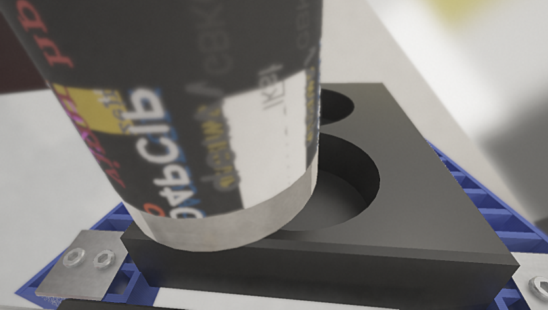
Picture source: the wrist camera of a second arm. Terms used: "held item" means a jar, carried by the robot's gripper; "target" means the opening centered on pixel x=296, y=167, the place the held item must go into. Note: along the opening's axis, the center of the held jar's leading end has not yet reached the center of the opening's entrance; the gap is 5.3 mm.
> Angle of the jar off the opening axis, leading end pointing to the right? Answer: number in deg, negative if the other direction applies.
2
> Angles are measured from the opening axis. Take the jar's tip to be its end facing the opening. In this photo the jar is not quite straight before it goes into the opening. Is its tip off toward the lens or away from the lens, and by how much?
Away from the lens, 4°
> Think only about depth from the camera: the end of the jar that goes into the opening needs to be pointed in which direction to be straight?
Toward the camera
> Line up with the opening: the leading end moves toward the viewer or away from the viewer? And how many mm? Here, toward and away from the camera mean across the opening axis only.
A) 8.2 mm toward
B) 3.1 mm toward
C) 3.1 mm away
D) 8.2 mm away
D
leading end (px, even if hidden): (228,176)
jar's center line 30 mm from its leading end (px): (194,40)
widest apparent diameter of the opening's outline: 163 px
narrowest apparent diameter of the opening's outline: 100 px
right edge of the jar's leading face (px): (306,167)
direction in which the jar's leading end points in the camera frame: [0.07, 0.80, 0.60]
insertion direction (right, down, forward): [0.05, 0.84, 0.54]
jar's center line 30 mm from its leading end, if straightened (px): (201,37)
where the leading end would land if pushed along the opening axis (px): (231,193)
